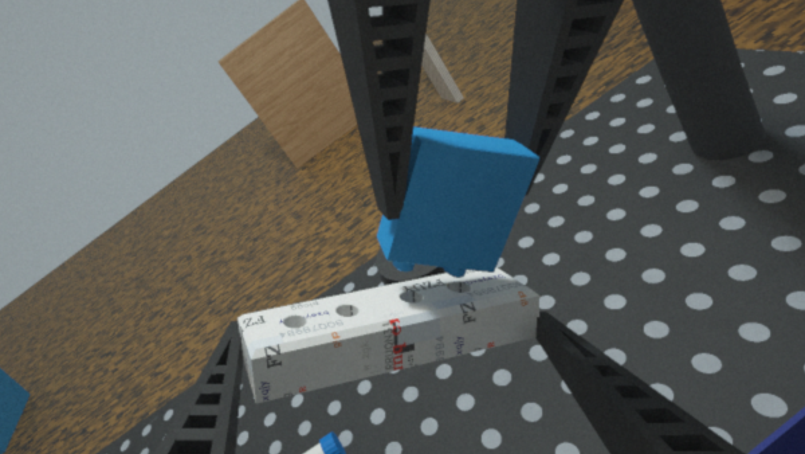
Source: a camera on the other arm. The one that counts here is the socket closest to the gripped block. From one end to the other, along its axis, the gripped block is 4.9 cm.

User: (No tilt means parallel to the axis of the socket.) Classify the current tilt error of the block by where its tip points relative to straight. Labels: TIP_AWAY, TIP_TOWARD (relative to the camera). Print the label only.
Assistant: TIP_AWAY
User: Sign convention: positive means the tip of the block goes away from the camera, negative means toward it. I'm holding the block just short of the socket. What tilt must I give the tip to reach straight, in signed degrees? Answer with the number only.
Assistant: -5
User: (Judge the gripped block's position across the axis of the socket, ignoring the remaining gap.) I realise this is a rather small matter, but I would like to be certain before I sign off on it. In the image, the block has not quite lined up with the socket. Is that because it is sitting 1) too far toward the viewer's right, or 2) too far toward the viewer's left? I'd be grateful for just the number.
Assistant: 2
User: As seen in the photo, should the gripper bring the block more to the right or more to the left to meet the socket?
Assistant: It should bring it more to the right.
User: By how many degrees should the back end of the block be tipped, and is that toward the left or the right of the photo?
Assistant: 16°, toward the left.
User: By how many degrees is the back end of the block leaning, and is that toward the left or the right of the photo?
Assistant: 16°, toward the right.
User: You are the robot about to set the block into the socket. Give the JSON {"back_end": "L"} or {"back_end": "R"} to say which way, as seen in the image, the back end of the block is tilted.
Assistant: {"back_end": "R"}
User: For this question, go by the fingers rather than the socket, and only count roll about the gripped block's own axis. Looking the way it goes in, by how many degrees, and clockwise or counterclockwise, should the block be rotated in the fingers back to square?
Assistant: It should be rotated 13° counterclockwise back to square.
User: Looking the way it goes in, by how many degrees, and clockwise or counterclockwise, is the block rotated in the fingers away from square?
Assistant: It's rotated 13° clockwise away from square.
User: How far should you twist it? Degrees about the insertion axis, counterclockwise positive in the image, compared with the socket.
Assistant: +11
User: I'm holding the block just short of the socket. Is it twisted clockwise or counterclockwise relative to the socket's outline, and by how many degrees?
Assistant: Clockwise, 11 degrees.
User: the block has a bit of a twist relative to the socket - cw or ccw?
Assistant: cw
